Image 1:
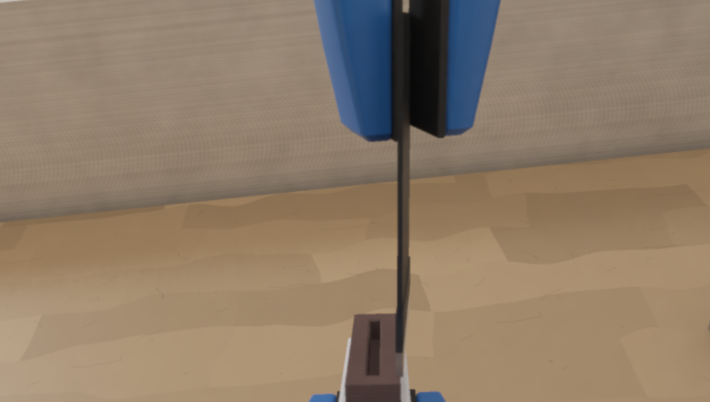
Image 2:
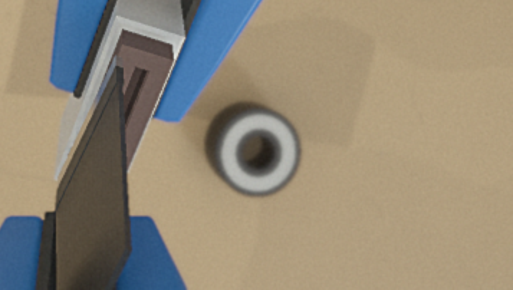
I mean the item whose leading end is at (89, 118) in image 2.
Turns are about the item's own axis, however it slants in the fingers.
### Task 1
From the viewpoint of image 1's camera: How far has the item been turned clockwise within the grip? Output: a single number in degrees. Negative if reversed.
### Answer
+24.1
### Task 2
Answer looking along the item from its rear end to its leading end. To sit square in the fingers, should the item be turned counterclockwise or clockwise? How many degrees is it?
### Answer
24.1° counterclockwise
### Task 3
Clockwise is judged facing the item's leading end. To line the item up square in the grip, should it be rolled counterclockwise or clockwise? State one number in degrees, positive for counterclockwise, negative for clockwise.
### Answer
-24.1
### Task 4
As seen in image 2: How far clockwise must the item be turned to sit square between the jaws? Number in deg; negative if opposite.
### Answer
-24.1
